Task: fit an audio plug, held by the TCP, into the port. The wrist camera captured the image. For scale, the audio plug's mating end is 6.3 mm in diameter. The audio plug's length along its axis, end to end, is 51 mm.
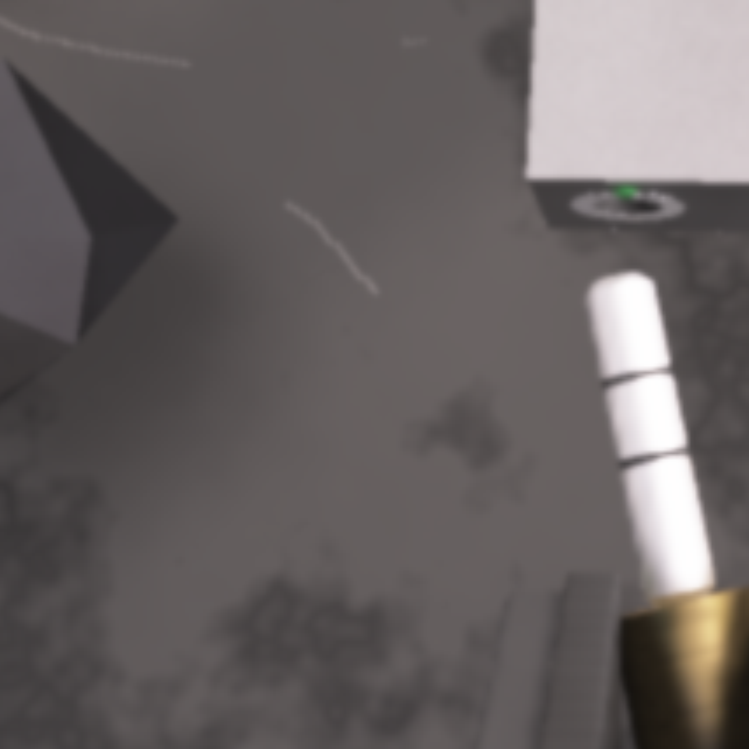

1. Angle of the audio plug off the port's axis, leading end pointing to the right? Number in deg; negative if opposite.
-13.3
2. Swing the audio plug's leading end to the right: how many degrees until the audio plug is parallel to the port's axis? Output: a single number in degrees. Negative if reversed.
13.3
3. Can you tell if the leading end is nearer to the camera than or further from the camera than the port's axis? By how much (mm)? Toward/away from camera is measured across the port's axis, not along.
3 mm nearer
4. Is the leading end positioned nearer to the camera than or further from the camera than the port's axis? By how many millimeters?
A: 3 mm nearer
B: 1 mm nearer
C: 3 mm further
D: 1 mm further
A
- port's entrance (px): [627, 206]
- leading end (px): [616, 279]
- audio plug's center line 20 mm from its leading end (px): [659, 491]
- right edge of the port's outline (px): [663, 207]
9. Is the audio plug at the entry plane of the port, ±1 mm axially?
no
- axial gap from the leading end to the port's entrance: 8 mm
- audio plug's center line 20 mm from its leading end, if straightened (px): [608, 496]
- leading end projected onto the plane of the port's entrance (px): [619, 198]
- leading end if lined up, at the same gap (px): [625, 285]
